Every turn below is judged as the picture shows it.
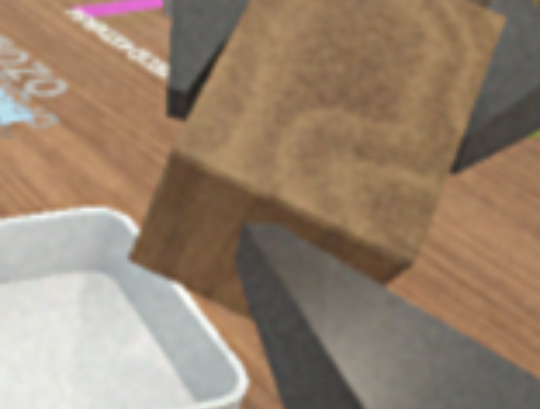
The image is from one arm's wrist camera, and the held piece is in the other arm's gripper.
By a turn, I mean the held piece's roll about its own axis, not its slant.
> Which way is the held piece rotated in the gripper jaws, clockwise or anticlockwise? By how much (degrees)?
clockwise, 20°
